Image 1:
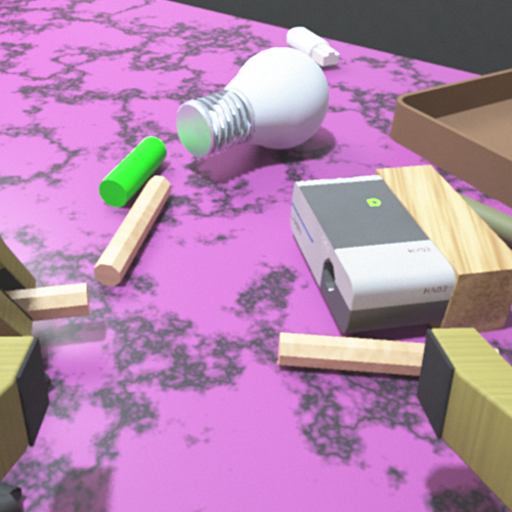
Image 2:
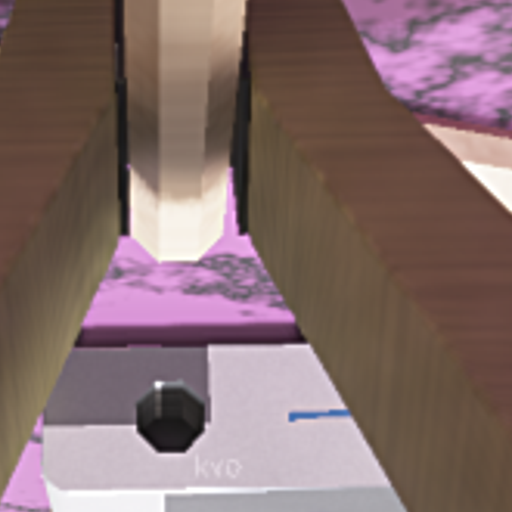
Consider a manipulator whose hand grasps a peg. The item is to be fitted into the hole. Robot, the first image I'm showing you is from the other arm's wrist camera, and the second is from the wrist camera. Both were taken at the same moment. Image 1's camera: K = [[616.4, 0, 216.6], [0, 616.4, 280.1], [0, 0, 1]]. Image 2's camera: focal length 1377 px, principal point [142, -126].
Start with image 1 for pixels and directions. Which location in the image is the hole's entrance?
[329, 274]
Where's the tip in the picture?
[88, 299]
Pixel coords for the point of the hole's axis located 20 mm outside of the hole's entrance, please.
[271, 280]
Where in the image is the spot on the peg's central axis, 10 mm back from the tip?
[55, 302]
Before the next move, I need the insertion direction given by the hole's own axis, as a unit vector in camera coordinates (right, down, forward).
[0.98, -0.10, 0.15]
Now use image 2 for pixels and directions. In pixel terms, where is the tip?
[176, 217]
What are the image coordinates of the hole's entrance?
[170, 416]
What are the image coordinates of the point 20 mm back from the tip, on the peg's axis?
[179, 137]
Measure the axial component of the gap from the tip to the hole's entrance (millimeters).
79.4
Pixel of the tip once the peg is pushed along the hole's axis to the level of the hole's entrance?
[170, 415]
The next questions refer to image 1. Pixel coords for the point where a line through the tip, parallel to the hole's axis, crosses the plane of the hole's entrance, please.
[329, 274]
